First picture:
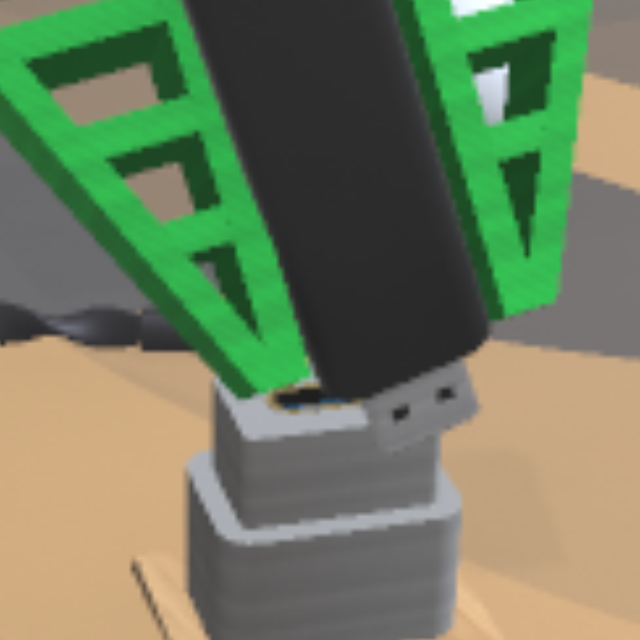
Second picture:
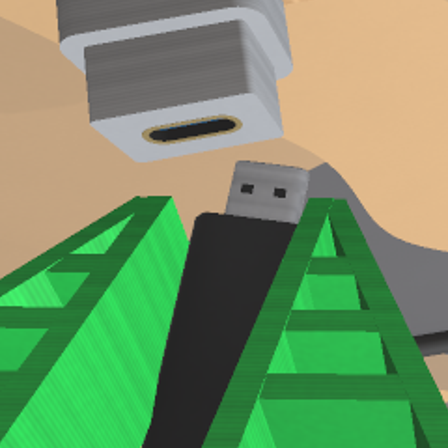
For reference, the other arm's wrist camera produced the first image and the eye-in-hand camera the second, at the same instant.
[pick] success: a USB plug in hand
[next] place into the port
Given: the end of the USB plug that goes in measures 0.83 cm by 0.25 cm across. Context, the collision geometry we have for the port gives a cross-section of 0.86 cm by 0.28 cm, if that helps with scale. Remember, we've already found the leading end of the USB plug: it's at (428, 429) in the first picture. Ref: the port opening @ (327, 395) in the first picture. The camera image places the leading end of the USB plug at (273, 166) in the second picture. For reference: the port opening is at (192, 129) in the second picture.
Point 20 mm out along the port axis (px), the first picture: (337, 161)
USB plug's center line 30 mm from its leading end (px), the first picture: (318, 94)
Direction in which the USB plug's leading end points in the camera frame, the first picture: [0.27, 0.80, 0.53]
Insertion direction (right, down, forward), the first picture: [-0.04, 0.89, 0.46]
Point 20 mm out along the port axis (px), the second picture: (215, 320)
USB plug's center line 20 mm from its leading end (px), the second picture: (235, 341)
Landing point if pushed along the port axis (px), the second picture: (271, 155)
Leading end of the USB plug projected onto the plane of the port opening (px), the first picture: (427, 445)
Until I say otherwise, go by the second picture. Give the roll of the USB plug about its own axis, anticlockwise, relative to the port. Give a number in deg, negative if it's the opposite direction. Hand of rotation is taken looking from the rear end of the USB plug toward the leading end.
0
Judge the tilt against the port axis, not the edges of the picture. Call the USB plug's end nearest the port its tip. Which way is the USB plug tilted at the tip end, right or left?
Right
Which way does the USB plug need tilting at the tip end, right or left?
Left
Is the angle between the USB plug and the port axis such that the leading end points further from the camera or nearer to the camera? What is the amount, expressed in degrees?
Nearer, 6°
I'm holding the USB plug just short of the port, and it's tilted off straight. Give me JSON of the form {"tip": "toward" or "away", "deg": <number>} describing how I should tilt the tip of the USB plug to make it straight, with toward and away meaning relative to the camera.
{"tip": "away", "deg": 6}
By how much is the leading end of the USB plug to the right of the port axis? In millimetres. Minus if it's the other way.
8
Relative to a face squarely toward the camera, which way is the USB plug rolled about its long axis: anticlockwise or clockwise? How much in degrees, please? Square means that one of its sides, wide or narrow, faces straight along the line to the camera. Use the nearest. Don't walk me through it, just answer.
Anticlockwise, 21°
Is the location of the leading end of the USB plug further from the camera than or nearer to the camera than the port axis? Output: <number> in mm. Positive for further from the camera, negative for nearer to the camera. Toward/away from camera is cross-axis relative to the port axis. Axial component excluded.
7
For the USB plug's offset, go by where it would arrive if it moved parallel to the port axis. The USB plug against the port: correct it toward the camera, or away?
toward the camera
